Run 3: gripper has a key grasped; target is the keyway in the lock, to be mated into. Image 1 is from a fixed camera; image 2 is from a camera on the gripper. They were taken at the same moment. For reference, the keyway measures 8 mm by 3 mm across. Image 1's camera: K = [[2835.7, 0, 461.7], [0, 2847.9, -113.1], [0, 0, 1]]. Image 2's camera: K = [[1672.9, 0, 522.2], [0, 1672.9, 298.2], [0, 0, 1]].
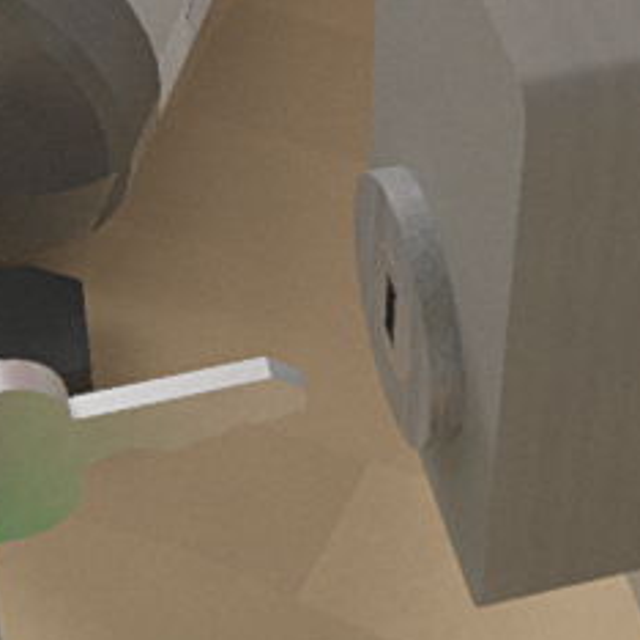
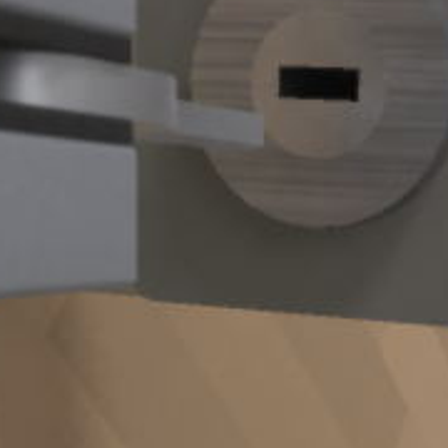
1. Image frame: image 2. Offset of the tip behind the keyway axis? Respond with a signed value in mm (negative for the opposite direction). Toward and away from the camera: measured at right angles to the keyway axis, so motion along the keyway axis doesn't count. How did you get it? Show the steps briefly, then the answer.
Image 2: tip at (243, 134), keyway at (318, 83)
Image 1: tip at (303, 388), keyway at (390, 310)
Let g be the gap along the axis, d the offset away from image 2's camera, and s the offset downward in image 2
s ≈ 5.2 mm
In image 2 it looks 5.8 mm out along the axis: 0.43 g + 0.9 d - 0.04 s = 5.8
In image 1 it looks 9.3 mm out along the axis: 0.98 g + 0.17 d - 0.12 s = 9.3
Solving: g = 9.8 mm, d = 2.0 mm
Answer: 2.0
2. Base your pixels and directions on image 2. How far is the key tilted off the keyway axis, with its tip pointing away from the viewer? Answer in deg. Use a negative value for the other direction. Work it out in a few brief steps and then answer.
If it were straight, the key would be seen about 28° from end-on
It's seen about 31° from end-on
Its tail end leans 31 - 28 = 3° away from the viewer, so its tip points toward the viewer
Answer: -3
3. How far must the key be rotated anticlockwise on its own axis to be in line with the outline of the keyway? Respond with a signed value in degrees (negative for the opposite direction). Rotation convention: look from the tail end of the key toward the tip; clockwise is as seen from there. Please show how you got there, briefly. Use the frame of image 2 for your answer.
Across its tip, its midline runs from (242, 119) to (243, 149)
Matched to the keyway, that would run from (244, 119) to (242, 149)
So it's rolled about 5° anticlockwise
Answer: -5
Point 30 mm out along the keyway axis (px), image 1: (74, 375)
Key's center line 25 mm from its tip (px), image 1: (33, 446)
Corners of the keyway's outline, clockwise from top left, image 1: (387, 270), (396, 294), (393, 349), (385, 326)
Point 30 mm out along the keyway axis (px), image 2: (144, 58)
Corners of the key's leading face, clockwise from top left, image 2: (231, 120), (254, 119), (254, 149), (231, 150)
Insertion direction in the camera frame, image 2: [0.31, -0.06, 0.95]
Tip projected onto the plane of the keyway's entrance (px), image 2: (293, 138)
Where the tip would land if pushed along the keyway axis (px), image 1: (404, 367)
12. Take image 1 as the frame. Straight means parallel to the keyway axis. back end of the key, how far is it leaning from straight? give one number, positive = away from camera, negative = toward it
+4°
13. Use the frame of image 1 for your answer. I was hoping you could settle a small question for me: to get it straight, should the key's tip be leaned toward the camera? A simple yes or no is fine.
No
